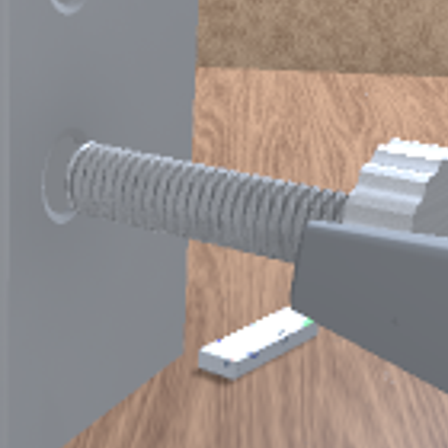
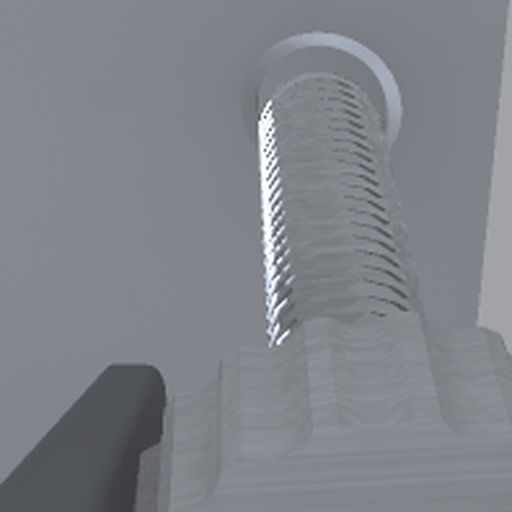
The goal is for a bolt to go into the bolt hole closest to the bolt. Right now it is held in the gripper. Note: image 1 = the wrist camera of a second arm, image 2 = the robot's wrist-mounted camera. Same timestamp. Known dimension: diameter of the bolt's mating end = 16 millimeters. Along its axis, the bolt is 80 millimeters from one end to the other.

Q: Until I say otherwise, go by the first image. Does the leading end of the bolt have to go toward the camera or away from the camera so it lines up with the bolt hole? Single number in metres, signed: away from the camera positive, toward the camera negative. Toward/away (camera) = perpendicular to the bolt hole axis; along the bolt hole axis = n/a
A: -0.0001
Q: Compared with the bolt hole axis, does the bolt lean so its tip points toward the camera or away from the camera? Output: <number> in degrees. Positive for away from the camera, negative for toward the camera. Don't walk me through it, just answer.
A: 6
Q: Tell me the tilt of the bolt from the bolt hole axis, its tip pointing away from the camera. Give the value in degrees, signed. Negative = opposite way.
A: 6
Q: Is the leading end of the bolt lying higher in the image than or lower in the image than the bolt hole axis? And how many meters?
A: Higher, 0.0002 m
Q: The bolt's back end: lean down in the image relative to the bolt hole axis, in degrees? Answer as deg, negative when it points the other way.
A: 2
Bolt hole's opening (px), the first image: (67, 175)
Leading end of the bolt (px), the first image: (84, 177)
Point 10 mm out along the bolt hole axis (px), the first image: (108, 182)
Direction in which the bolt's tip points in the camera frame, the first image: [-0.80, -0.18, 0.57]
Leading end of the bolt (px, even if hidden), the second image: (319, 127)
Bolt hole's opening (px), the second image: (321, 111)
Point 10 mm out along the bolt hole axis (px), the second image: (318, 147)
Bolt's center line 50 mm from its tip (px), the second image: (352, 367)
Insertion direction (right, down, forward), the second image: [-0.01, -0.69, 0.73]
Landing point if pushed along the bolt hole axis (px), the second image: (321, 112)
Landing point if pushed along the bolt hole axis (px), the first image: (68, 174)
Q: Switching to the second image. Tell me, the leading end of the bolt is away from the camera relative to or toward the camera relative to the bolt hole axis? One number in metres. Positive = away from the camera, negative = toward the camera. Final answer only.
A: 0.0002
